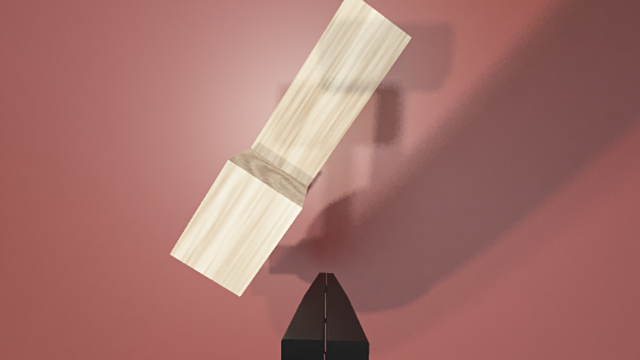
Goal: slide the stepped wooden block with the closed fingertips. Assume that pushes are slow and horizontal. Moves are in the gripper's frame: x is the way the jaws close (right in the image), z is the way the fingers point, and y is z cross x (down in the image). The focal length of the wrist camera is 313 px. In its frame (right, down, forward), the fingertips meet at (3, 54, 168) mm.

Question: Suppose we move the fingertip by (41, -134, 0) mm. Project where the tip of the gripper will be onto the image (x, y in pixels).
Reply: (423, 5)

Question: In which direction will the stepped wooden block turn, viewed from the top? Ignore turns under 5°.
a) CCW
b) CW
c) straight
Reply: c

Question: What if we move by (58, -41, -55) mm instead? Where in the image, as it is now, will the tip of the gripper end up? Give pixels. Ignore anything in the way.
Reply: (501, 261)
